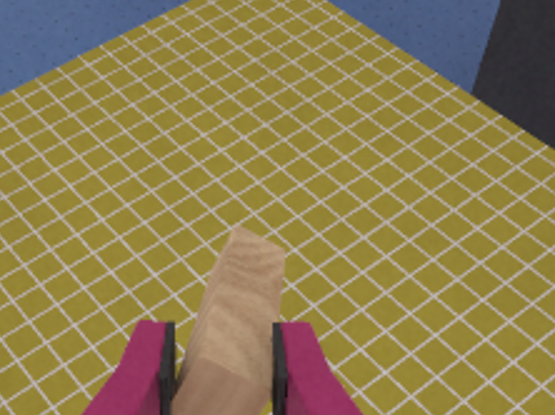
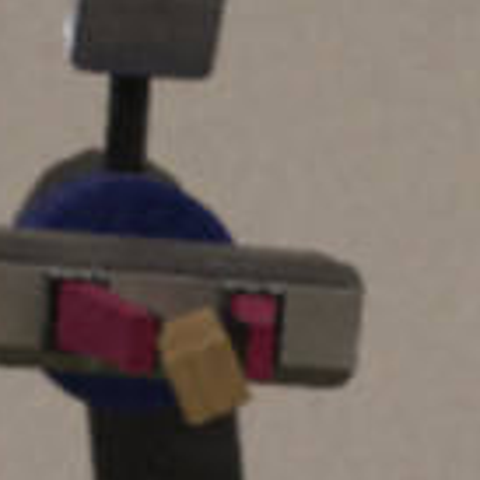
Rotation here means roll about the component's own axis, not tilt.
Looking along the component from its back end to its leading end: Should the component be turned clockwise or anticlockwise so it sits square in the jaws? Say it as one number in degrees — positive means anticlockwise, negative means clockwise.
27
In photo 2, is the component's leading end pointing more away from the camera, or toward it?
Toward
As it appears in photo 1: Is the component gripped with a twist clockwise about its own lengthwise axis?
Yes
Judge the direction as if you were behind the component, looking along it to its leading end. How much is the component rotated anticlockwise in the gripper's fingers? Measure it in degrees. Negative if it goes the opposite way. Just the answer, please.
-27
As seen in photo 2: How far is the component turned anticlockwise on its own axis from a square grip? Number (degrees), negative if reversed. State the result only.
27
